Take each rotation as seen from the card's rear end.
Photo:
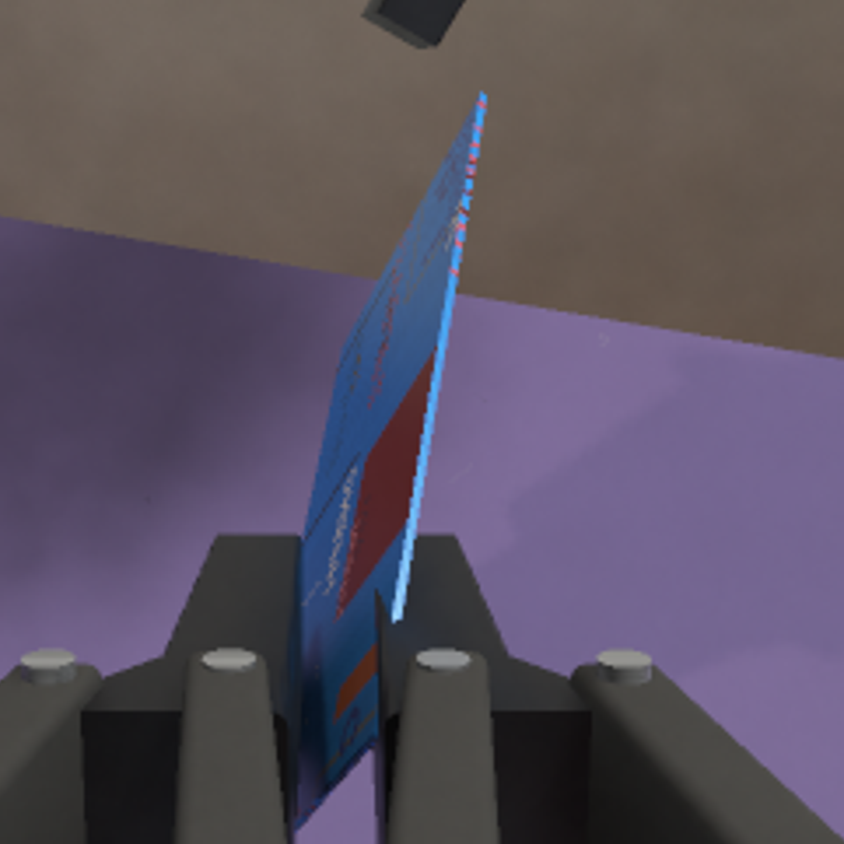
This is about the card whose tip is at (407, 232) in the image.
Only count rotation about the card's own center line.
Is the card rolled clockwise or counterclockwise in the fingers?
clockwise

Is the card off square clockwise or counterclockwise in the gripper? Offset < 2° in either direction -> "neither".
clockwise
